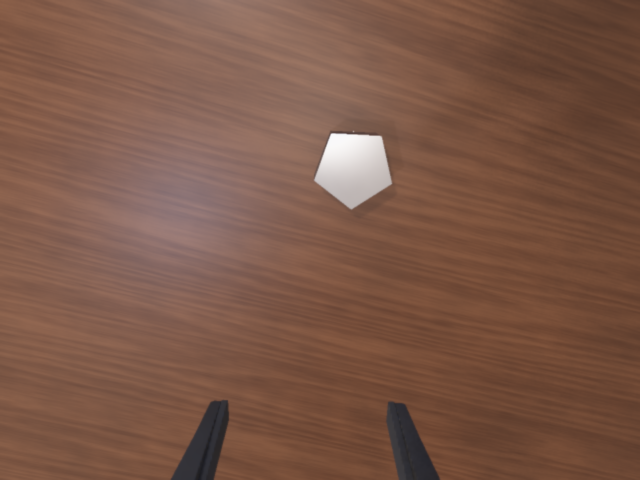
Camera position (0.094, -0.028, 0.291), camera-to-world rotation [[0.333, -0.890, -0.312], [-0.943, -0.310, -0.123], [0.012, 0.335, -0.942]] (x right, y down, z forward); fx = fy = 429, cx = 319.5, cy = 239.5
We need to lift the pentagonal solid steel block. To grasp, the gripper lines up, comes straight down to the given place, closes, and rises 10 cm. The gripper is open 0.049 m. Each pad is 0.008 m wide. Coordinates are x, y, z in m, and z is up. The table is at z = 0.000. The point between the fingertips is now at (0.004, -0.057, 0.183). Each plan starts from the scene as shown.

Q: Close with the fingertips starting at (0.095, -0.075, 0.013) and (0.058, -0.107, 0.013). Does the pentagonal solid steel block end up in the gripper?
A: No.

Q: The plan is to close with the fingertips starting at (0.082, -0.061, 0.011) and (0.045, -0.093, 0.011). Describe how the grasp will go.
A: It's held firmly, and lifts cleanly.

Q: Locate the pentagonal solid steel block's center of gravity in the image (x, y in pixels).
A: (352, 166)

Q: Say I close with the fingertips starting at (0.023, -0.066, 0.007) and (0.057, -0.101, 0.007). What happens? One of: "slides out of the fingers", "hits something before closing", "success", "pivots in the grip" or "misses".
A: slides out of the fingers

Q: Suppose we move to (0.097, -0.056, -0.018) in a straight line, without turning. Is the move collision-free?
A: No.

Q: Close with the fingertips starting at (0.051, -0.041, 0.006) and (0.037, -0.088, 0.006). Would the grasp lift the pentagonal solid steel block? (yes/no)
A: yes

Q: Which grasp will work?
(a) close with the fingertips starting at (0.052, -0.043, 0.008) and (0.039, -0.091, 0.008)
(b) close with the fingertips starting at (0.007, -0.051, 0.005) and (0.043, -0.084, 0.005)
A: (a)

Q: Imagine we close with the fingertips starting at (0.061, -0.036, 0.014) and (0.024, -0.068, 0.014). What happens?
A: A finger catches its edge, and pushes it aside.

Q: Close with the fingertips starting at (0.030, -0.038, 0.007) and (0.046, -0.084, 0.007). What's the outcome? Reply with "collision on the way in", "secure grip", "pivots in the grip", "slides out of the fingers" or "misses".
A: collision on the way in

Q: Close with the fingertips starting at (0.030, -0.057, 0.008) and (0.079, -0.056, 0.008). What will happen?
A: It's held firmly, and lifts cleanly.
